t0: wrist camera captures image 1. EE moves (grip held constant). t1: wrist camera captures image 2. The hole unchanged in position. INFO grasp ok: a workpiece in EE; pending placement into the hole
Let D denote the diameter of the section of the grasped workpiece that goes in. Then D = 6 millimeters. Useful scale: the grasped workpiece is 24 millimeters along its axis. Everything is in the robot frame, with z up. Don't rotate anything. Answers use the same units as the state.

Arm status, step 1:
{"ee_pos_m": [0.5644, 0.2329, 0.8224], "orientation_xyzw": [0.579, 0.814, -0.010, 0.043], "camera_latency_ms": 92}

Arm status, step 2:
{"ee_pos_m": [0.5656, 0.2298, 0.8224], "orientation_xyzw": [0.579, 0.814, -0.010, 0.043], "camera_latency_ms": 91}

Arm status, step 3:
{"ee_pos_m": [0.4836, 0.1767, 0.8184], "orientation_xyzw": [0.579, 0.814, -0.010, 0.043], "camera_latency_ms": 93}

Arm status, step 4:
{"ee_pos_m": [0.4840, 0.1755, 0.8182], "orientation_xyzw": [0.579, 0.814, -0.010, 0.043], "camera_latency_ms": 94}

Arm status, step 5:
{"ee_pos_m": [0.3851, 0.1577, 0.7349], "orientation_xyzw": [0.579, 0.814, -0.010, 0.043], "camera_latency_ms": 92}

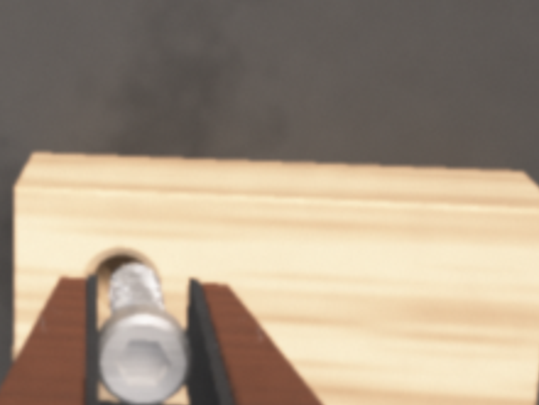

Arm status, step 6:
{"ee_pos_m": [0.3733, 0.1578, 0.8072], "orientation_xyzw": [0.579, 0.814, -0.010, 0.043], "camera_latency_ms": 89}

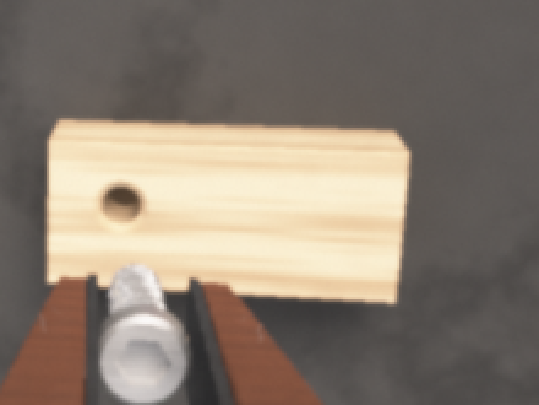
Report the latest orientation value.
[0.579, 0.814, -0.010, 0.043]
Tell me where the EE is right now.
[0.3733, 0.1578, 0.8072]
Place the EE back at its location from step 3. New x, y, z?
[0.4836, 0.1767, 0.8184]
